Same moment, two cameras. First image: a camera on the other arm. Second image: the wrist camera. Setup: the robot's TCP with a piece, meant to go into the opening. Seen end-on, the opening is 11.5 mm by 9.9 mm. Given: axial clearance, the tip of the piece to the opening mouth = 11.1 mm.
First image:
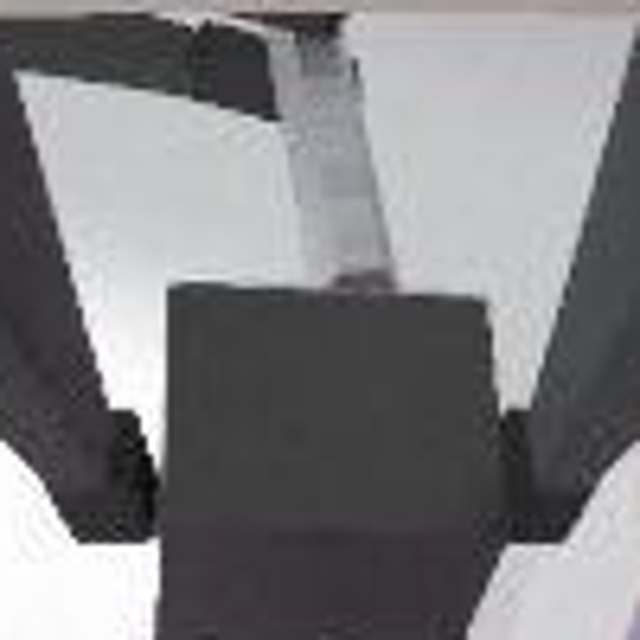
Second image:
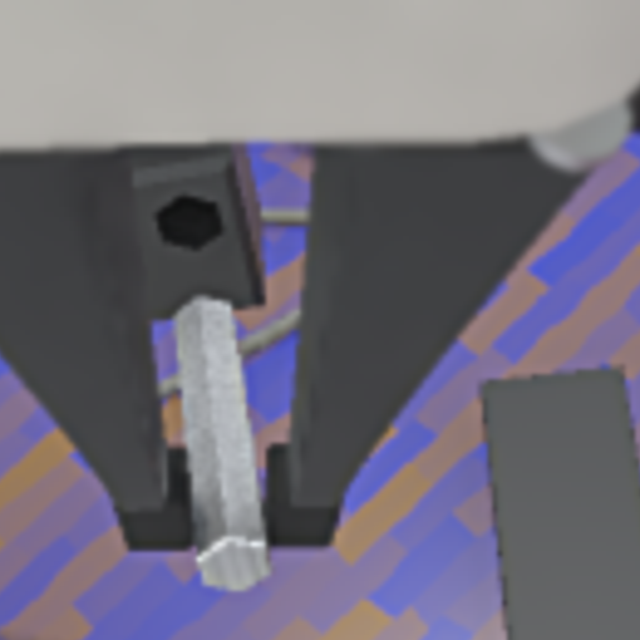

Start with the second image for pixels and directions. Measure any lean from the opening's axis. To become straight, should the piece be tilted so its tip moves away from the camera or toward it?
It should be tilted so its tip moves toward the camera.
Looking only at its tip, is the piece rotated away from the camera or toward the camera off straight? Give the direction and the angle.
Away from the camera, 6.5°
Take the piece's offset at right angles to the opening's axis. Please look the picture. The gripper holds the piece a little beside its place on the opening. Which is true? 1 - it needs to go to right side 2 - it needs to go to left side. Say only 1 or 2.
2
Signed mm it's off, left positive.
-2.5 mm
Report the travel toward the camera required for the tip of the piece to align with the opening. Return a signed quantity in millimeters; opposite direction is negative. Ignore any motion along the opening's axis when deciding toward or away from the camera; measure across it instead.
10.5
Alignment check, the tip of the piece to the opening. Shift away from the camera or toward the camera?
Toward
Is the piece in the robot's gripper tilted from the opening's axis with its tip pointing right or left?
Left
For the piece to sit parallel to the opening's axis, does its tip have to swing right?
Yes
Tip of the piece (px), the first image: (357, 299)
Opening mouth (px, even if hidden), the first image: (259, 379)
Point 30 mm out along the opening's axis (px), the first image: (257, 161)
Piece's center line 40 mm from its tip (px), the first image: (309, 56)
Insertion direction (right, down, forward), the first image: [0.03, 0.87, -0.48]
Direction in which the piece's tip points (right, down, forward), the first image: [0.13, 0.83, -0.55]
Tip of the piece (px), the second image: (205, 321)
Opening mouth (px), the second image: (189, 222)
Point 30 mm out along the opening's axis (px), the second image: (188, 354)
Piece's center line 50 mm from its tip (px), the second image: (233, 550)
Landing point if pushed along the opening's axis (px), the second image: (204, 275)
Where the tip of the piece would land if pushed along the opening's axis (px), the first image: (361, 385)
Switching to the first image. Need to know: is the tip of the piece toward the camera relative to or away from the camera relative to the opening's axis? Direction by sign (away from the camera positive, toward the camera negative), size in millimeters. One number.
1.6
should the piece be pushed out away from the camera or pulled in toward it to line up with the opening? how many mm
pulled in toward the camera, 1.6 mm
